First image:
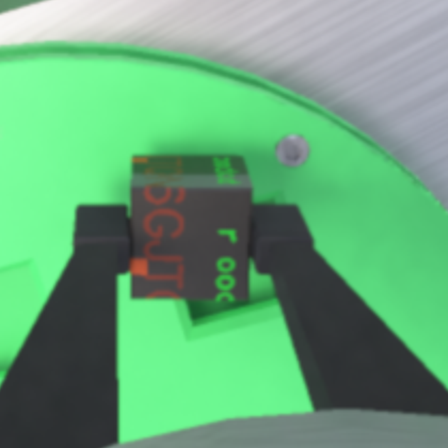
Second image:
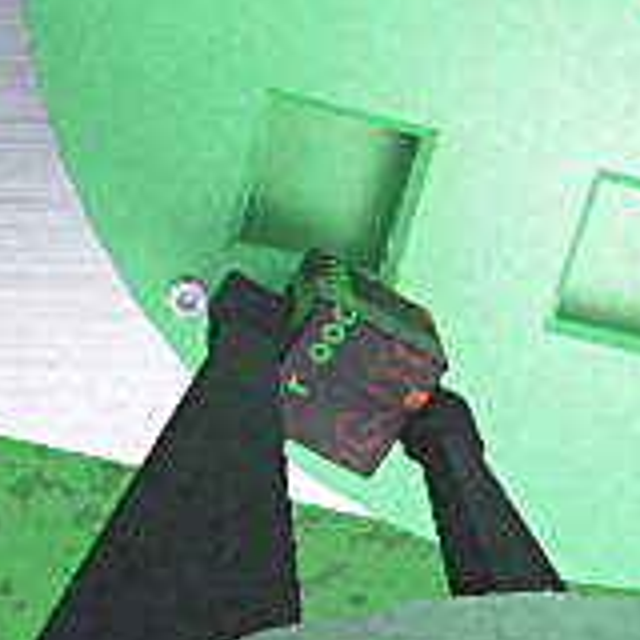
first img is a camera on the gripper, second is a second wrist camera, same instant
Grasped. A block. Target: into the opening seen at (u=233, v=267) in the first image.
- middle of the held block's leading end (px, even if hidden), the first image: [186, 206]
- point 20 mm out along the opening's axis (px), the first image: [245, 312]
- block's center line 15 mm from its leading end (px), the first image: [189, 233]
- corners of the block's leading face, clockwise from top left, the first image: [135, 156], [239, 157], [235, 254], [134, 253]
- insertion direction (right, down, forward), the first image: [0.01, -0.32, 0.95]
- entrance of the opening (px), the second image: [329, 194]
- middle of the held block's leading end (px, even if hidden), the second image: [334, 332]
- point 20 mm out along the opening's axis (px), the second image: [338, 231]
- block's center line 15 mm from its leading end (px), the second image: [342, 374]
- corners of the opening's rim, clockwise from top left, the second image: [274, 102], [424, 139], [382, 281], [237, 247]
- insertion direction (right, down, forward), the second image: [0.01, -0.32, 0.95]
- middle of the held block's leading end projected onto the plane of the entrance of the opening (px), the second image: [331, 314]
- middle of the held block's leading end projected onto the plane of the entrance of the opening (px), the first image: [183, 191]
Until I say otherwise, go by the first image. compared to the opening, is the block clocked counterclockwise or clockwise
clockwise
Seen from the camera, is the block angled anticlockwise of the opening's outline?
No
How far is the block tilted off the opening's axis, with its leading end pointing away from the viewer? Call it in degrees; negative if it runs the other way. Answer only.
2
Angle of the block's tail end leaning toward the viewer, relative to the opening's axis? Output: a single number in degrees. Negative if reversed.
2
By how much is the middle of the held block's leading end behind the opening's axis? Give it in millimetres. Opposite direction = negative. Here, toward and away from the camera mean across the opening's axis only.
-18.5
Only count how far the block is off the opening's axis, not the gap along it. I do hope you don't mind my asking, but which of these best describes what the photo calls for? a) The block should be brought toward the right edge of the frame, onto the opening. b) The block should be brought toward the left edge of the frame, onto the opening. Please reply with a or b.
a
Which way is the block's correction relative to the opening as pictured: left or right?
Right
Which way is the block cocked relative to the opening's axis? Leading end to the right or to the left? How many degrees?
1° right
